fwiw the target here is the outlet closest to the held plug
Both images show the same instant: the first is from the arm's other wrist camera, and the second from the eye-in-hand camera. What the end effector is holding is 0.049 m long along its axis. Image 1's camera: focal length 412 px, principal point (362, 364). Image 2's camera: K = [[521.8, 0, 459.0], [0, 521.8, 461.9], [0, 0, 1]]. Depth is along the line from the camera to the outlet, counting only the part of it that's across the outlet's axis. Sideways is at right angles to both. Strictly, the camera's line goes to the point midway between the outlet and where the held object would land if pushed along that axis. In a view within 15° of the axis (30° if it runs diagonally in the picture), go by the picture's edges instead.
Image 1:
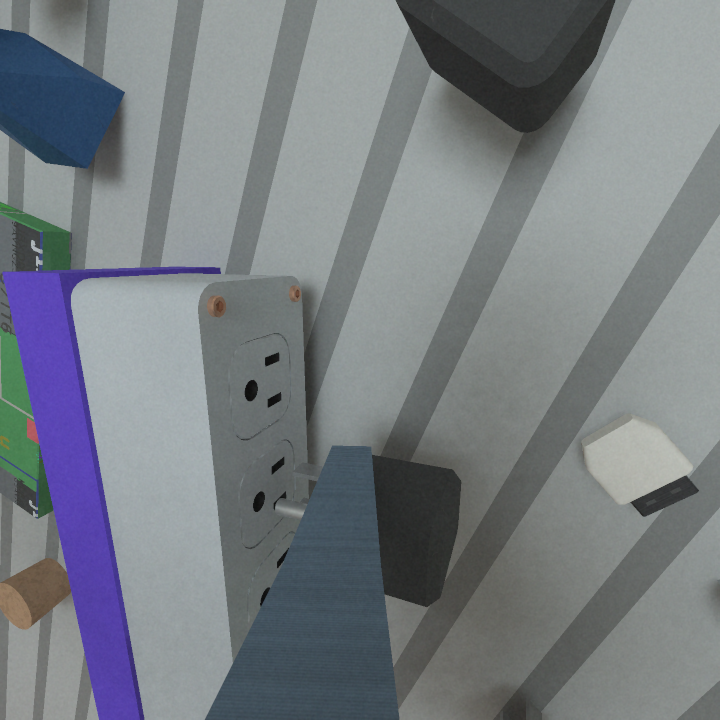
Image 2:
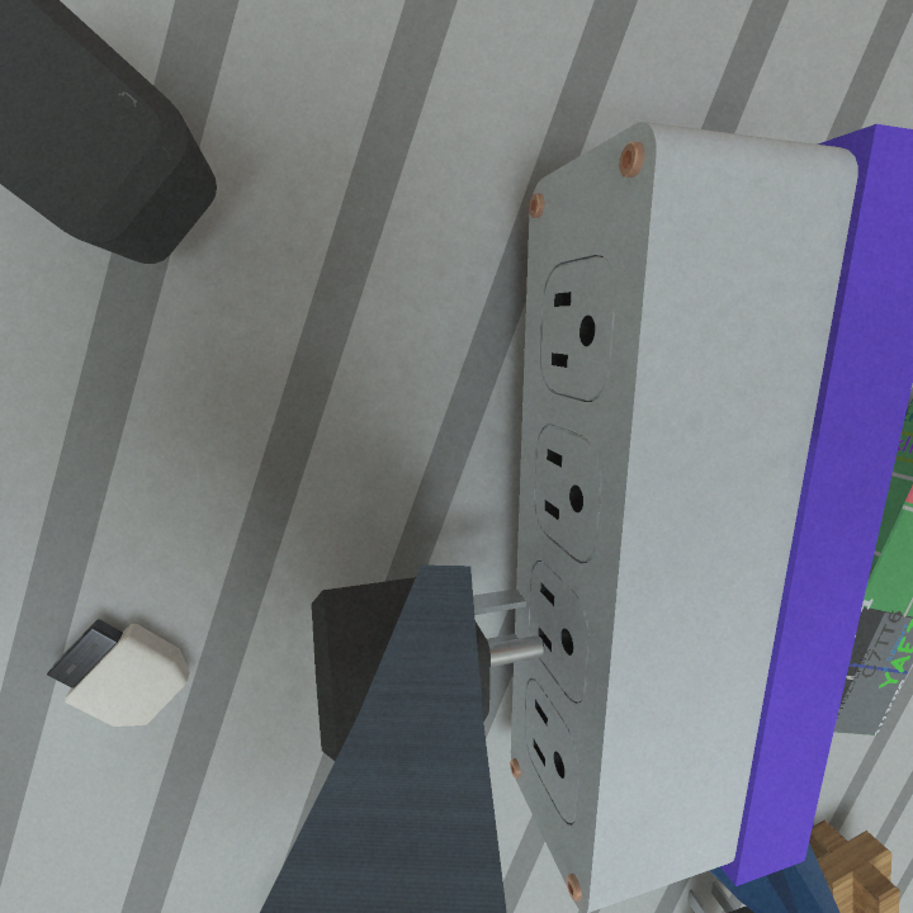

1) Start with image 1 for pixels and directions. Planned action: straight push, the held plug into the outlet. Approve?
Yes. It's lined up and straight, so slide it straight in.
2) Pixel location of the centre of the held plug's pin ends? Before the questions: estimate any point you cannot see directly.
(288, 495)
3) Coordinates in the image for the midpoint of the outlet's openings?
(270, 491)
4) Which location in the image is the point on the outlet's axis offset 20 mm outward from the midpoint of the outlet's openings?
(328, 505)
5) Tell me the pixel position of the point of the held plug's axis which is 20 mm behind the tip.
(348, 509)
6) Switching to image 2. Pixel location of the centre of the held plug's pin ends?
(530, 631)
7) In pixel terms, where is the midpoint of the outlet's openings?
(555, 627)
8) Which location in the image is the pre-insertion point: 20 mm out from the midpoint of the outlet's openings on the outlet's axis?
(476, 641)
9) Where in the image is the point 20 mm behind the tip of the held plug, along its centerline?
(449, 646)
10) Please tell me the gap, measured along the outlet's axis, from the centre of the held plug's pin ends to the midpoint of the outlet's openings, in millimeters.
6.5
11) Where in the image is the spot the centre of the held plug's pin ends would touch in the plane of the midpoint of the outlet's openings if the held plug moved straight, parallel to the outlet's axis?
(554, 627)
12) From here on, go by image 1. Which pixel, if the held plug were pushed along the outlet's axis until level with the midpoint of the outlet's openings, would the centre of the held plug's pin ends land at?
(270, 491)
